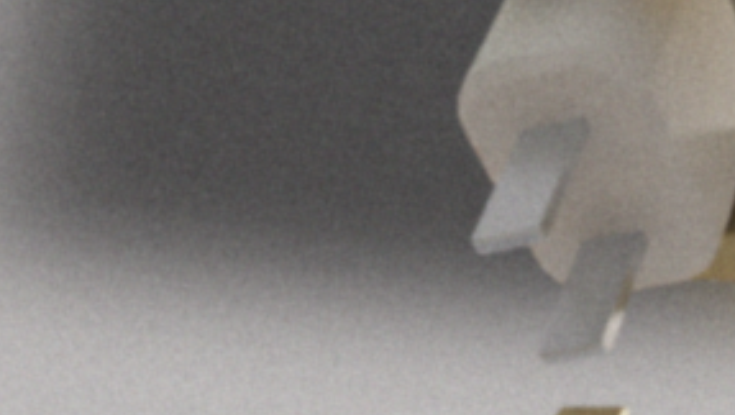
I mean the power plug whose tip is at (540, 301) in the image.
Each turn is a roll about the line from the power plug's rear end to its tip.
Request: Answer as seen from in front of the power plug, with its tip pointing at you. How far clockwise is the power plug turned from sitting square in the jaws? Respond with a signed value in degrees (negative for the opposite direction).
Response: -11
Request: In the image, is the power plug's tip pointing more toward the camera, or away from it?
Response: Toward
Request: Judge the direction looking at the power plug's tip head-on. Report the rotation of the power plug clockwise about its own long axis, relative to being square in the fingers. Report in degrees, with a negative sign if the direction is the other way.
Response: -11
